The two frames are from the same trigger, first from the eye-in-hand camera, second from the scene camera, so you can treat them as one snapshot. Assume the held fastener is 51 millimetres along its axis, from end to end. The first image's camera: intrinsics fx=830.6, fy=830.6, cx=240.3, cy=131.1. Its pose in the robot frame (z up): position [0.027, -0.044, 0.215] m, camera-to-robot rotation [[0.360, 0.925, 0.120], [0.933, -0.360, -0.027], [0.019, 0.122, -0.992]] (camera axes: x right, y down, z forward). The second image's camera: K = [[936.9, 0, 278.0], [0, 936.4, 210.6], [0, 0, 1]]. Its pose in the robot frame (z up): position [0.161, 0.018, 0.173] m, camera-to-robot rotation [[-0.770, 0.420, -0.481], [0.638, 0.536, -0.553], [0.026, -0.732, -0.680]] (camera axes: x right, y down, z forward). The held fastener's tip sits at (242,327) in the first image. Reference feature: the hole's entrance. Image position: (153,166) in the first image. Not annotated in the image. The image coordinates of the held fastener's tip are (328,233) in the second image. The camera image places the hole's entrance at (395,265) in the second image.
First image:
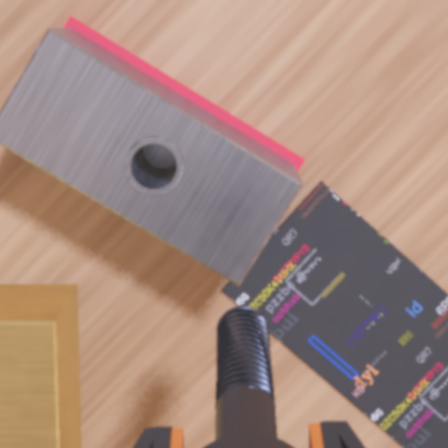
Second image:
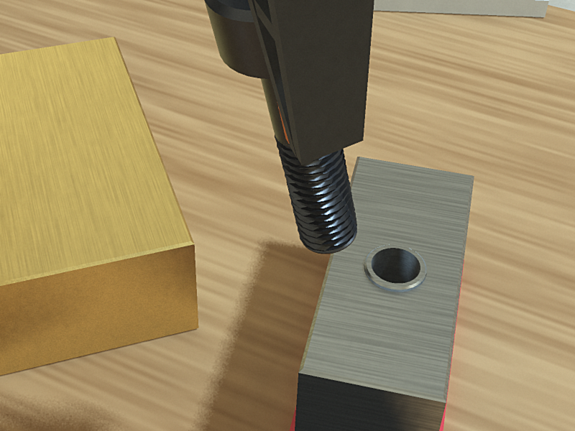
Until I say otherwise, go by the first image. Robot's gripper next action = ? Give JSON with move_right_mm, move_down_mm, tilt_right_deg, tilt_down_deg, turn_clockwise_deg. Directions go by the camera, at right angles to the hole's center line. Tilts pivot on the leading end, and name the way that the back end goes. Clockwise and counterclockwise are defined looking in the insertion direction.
{"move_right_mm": -19.4, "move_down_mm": -25.0, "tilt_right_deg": 0, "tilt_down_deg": -12, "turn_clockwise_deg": 0}
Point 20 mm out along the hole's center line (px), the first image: (145,182)
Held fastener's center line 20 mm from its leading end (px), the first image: (244,393)
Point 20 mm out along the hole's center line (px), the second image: (406,195)
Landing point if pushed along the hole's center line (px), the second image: (317,362)
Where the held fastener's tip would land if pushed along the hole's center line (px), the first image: (239,273)
